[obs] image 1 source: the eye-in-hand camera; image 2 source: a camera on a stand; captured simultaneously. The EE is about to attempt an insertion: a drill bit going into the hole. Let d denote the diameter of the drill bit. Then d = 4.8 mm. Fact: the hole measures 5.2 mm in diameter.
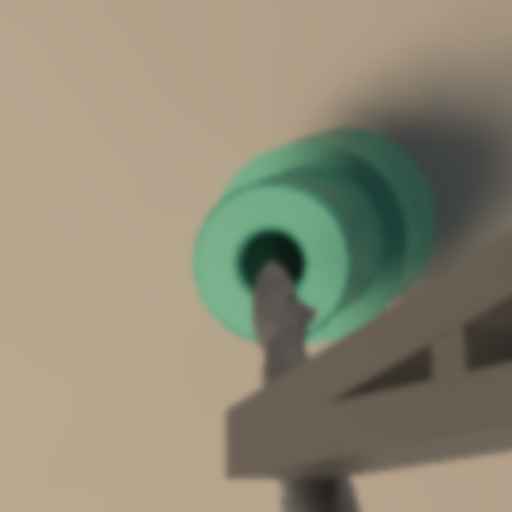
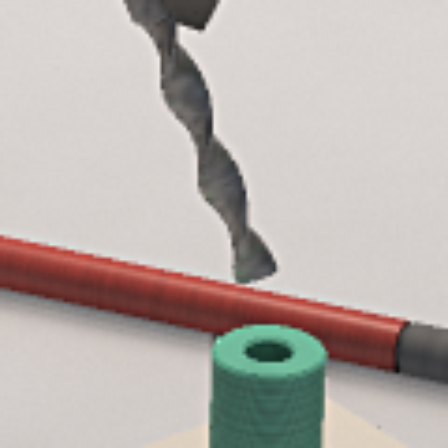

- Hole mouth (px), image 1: (271, 263)
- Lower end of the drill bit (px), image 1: (280, 291)
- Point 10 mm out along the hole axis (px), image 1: (247, 277)
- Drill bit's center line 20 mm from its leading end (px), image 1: (300, 402)
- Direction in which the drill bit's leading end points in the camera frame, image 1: [-0.01, -0.50, 0.87]
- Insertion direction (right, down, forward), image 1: [0.24, -0.24, 0.94]
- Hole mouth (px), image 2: (269, 349)
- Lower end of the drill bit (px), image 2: (256, 275)
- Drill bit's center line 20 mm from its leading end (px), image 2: (198, 127)
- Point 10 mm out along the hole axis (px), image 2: (271, 268)
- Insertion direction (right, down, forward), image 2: [0.00, 0.88, 0.47]
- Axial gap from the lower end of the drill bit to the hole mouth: 0.0101 m
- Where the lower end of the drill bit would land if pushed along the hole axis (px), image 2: (254, 358)
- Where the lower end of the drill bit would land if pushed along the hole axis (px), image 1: (302, 276)
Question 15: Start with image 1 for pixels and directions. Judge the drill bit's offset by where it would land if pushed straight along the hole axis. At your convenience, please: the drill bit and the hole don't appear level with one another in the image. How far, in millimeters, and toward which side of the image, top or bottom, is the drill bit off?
Toward the bottom, 0.9 mm
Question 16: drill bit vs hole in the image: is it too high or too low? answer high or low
low
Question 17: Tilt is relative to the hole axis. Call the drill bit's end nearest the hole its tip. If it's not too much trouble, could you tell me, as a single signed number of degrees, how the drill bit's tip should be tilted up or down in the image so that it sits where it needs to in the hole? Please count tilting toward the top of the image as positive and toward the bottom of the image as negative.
-16°
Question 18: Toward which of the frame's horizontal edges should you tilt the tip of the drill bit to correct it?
Toward the bottom edge
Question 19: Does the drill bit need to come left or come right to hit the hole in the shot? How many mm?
Left, 2.4 mm
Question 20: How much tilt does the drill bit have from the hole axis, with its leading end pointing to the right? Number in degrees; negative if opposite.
-14
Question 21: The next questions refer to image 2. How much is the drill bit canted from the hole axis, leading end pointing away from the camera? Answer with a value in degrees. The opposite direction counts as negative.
+9
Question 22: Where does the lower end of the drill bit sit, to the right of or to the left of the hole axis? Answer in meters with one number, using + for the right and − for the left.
-0.0016
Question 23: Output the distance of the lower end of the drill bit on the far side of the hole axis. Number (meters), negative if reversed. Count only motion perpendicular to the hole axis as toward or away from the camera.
-0.0021
